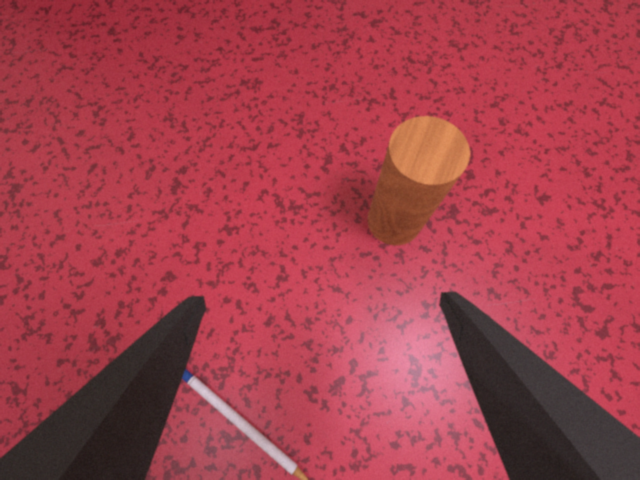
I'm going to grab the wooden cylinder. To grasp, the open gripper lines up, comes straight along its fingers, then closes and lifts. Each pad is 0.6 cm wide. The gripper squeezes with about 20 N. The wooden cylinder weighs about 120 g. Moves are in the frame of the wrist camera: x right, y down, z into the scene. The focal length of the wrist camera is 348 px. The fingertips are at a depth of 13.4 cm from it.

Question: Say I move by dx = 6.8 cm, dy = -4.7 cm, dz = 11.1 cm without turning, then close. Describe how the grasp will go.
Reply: It slips out as the fingers close.
